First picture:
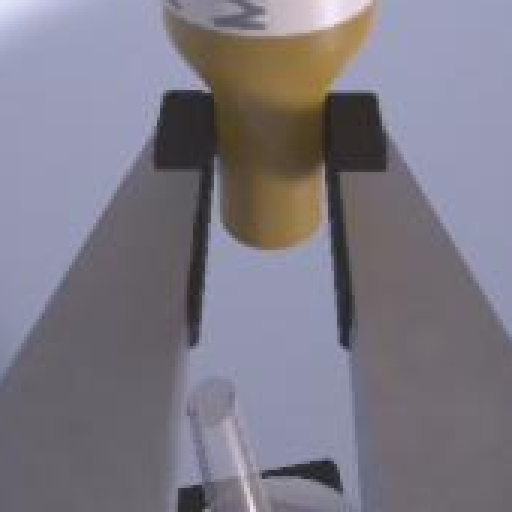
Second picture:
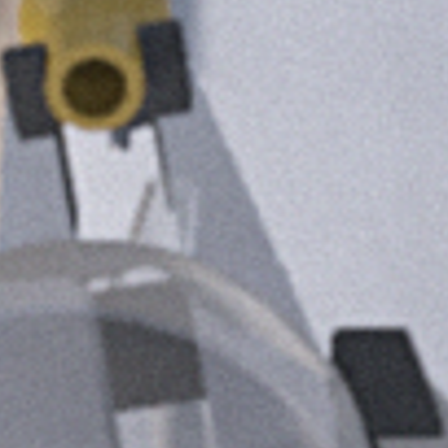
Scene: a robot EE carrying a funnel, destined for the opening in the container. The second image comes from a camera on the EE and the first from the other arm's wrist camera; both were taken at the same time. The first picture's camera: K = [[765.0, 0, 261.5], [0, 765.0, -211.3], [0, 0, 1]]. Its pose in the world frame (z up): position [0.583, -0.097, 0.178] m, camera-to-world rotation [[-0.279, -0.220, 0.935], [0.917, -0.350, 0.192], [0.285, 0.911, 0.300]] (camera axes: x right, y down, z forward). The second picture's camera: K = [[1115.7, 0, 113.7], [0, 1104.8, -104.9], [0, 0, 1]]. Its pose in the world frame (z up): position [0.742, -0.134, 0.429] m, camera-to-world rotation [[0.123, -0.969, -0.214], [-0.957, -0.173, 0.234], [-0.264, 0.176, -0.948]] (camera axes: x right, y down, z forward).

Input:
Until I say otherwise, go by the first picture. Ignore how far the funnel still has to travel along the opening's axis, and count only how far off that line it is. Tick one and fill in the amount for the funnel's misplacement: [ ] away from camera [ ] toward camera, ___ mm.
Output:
Toward camera, 5 mm

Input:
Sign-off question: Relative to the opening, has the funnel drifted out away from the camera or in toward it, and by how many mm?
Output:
In toward the camera, 5 mm

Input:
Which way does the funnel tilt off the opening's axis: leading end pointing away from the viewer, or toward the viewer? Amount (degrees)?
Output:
Toward, 1°

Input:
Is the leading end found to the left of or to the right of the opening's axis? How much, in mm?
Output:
Left, 10 mm

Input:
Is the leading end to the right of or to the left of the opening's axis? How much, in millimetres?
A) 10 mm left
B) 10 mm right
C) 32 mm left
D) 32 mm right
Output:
A

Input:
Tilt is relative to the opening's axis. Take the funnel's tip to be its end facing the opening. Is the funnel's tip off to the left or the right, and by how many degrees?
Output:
The left, 10°

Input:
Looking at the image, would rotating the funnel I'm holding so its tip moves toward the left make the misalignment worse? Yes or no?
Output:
Yes
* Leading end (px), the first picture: (210, 401)
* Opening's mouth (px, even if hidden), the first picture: (271, 207)
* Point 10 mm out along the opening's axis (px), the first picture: (271, 264)
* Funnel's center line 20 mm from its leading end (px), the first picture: (236, 497)
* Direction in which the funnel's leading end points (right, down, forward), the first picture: [-0.18, -0.95, -0.26]
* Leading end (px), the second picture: (169, 197)
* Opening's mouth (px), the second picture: (94, 88)
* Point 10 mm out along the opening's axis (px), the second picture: (94, 114)
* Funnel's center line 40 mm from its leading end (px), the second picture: (127, 386)
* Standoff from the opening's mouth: 29 mm
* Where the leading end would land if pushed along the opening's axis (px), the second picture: (157, 110)
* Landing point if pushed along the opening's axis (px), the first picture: (204, 238)

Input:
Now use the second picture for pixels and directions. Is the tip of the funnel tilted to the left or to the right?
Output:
The tip is tilted to the right.

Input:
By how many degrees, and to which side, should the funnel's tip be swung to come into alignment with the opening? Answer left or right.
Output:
10 degrees, left

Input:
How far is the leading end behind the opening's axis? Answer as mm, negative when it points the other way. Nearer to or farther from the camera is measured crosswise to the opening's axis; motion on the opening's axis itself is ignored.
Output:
5

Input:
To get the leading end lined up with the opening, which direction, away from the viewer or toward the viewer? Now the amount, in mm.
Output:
Toward, 5 mm
